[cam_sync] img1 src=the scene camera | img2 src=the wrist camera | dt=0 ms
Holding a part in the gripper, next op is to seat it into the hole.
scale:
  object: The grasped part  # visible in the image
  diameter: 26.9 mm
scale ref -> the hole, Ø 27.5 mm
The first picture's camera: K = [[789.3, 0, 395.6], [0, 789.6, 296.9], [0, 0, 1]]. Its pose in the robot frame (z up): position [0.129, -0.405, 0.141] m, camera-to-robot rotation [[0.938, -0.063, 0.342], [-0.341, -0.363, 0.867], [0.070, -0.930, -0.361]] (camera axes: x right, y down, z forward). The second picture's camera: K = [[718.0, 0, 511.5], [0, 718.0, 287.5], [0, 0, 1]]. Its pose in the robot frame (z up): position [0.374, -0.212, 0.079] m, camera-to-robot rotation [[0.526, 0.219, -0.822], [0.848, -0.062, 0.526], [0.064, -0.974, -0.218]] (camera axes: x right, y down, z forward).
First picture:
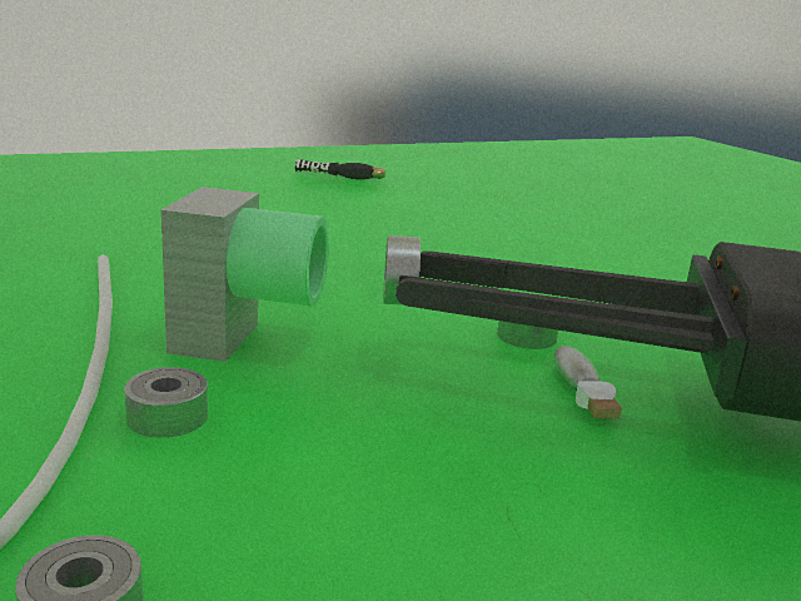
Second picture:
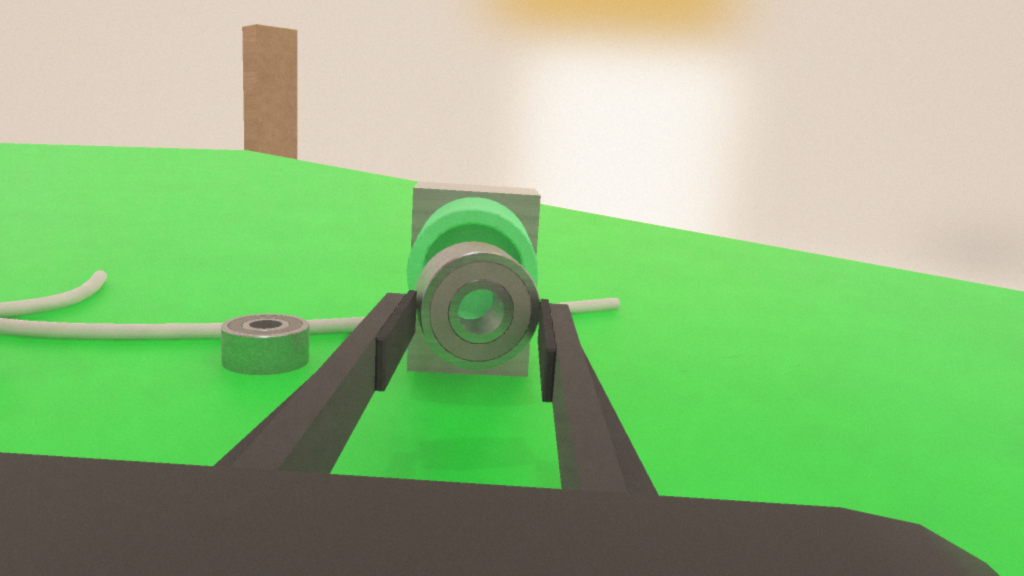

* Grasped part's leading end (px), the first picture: (385, 269)
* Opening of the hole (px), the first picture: (318, 261)
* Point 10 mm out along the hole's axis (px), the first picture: (343, 264)
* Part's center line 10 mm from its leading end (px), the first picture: (411, 271)
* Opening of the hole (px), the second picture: (472, 274)
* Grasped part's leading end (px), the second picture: (471, 298)
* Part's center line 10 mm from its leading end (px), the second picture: (479, 309)
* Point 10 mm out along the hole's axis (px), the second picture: (472, 282)
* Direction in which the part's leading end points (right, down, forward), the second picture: [-0.23, -0.23, 0.95]
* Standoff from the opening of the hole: 27.0 mm
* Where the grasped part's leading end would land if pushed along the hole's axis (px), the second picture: (472, 274)
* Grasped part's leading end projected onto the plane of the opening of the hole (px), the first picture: (318, 261)

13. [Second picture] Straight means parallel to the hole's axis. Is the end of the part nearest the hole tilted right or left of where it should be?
left

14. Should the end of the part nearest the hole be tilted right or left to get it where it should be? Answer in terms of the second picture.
right
